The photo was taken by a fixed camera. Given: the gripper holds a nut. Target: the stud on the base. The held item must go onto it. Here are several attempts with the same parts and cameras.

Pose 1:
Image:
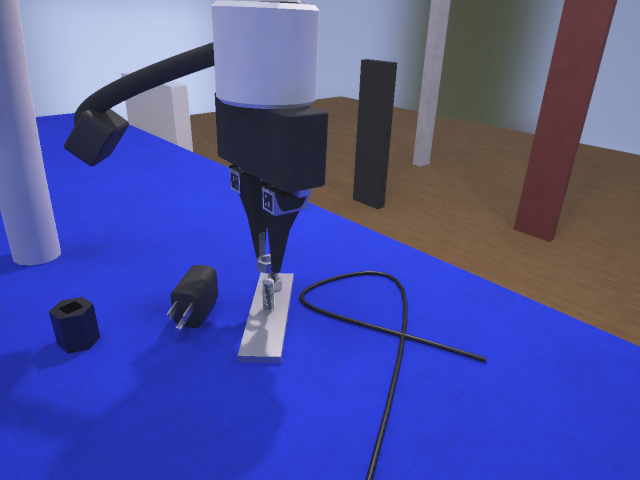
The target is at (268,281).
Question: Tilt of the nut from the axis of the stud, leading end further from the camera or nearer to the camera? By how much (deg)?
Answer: 0 degrees
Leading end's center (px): (267,268)
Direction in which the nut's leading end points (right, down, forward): [-0.02, 0.90, 0.44]

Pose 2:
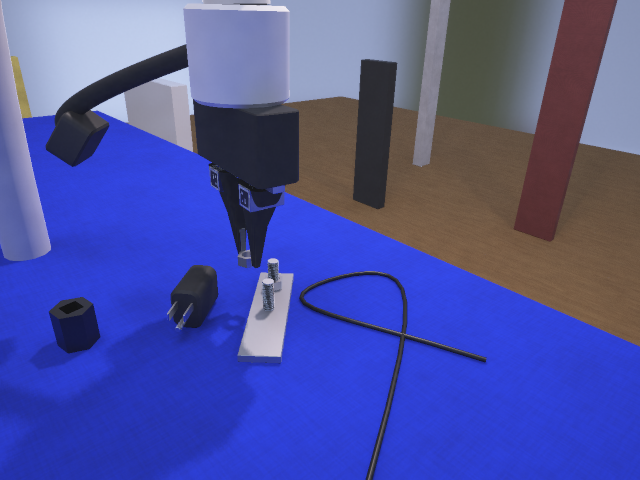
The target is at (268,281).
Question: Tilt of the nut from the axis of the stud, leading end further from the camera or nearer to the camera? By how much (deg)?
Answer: Nearer, 2 degrees
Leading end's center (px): (248,263)
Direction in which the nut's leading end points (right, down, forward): [0.00, 0.91, 0.41]

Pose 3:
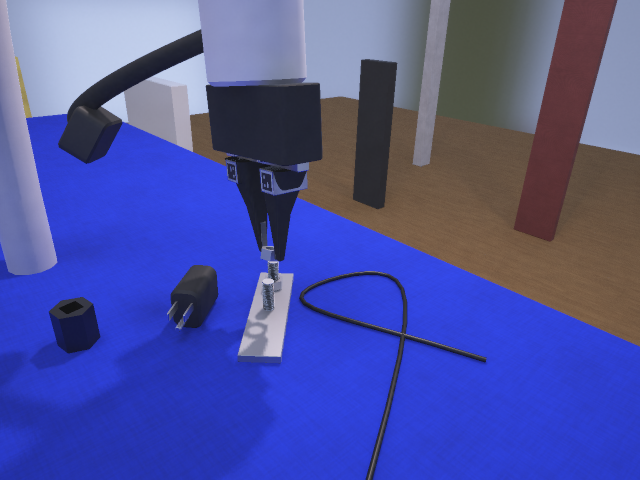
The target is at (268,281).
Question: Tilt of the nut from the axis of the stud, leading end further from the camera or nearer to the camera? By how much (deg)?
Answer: Nearer, 14 degrees
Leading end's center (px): (270,258)
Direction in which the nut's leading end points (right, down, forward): [-0.16, 0.97, 0.20]

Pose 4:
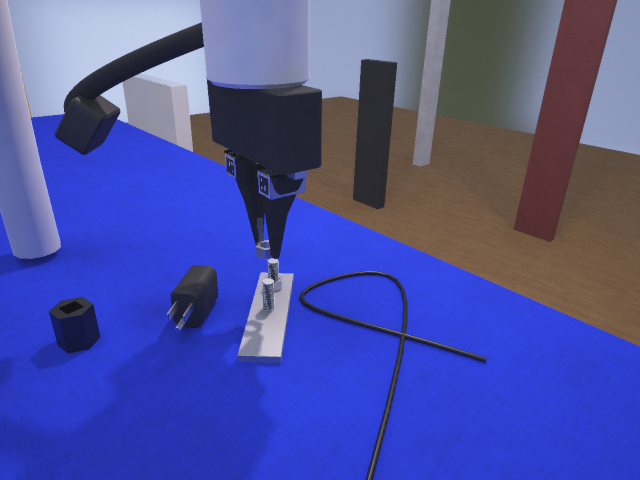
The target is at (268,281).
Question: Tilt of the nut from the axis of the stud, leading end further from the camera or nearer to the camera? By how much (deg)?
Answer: 0 degrees
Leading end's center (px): (266,254)
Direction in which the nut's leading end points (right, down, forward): [-0.02, 0.90, 0.44]

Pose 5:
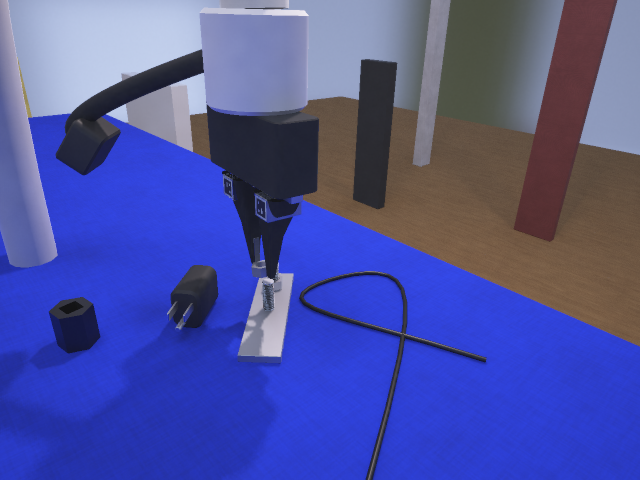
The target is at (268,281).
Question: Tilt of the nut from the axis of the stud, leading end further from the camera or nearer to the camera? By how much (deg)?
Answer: Nearer, 7 degrees
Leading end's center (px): (263,273)
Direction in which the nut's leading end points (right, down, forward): [0.09, 0.93, 0.35]

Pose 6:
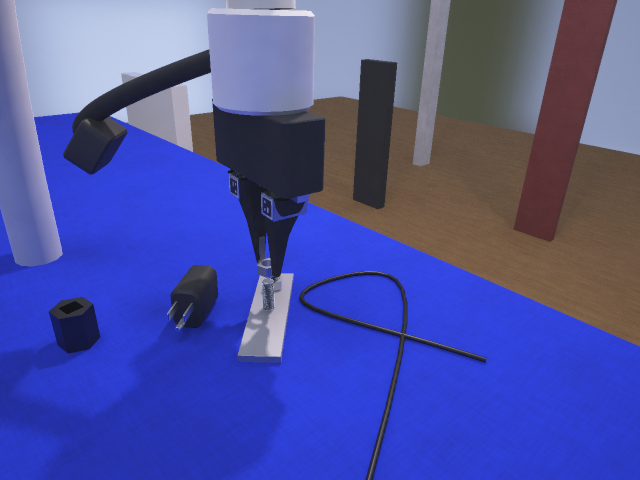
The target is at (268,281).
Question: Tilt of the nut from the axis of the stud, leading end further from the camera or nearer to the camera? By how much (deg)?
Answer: 0 degrees
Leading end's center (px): (268,272)
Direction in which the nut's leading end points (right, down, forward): [-0.03, 0.90, 0.44]

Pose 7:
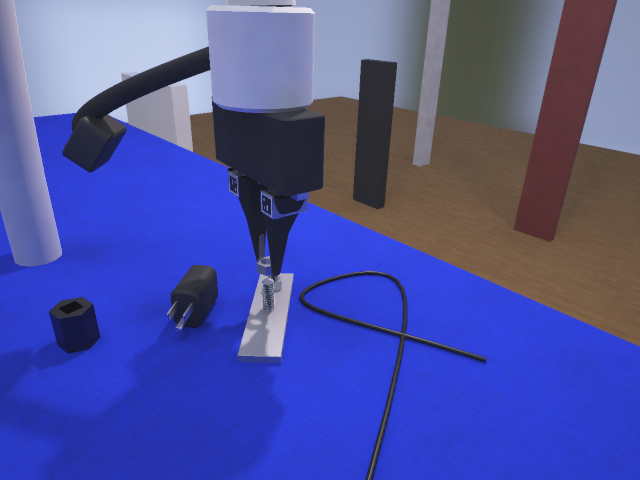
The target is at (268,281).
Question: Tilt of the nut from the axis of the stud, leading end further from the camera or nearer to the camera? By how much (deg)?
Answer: 0 degrees
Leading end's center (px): (267,270)
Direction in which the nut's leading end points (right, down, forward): [-0.02, 0.90, 0.44]

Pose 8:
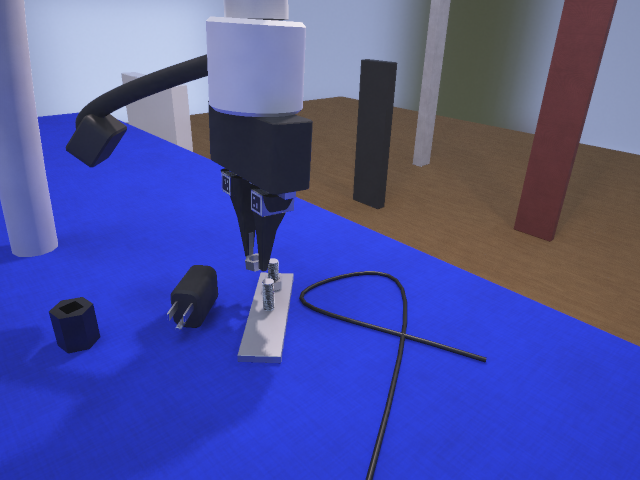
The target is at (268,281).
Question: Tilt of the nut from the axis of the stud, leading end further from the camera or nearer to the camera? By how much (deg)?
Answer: Nearer, 2 degrees
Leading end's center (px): (256,266)
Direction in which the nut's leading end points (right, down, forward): [0.05, 0.91, 0.42]
